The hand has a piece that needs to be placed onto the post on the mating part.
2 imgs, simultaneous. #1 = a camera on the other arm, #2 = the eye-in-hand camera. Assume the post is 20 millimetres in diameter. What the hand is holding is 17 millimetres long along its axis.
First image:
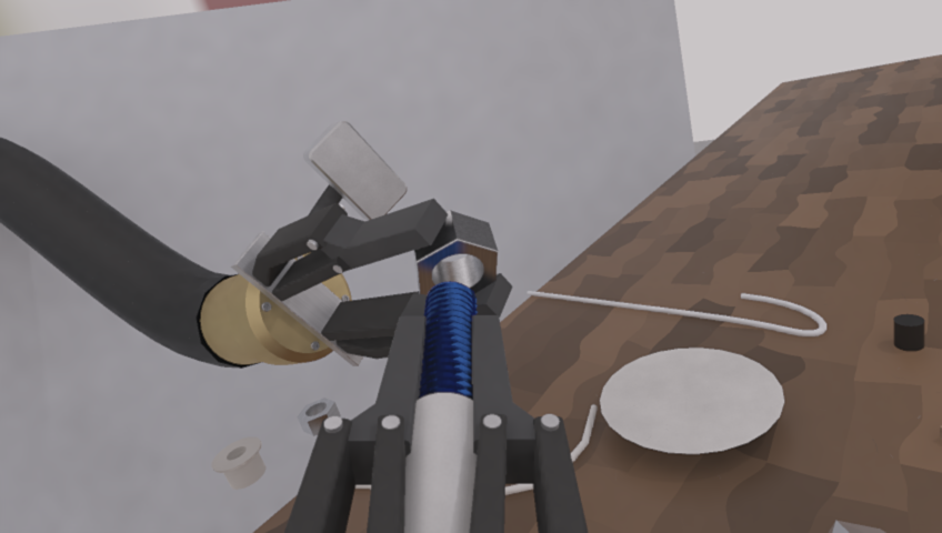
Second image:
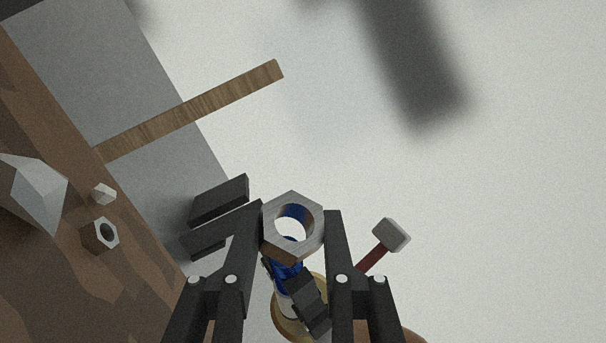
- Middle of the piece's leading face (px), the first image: [458, 273]
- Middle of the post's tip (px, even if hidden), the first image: [451, 300]
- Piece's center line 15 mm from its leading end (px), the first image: [451, 247]
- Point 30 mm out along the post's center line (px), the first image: [453, 257]
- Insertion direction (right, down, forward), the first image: [0.00, 0.57, -0.82]
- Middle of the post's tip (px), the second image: [284, 251]
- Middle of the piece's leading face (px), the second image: [287, 234]
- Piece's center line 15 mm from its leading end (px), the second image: [293, 223]
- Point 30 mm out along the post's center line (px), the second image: [281, 228]
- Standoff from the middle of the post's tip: 12.1 mm
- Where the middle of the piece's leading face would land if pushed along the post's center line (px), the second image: [288, 243]
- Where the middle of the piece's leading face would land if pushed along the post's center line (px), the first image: [457, 291]

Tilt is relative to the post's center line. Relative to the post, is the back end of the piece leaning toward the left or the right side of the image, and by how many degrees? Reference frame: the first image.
Toward the left side, 11 degrees

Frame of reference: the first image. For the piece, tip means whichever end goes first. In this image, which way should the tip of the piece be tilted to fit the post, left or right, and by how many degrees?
Left, 11 degrees

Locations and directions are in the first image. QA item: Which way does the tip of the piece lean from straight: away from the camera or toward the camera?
The tip leans 11° away from the camera.

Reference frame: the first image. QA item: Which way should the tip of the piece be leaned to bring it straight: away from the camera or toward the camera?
The tip should be leaned 11° toward the camera.

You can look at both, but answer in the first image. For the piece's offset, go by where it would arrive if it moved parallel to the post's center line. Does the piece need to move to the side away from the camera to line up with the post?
Yes

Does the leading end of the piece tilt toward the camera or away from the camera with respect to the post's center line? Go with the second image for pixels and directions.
Away
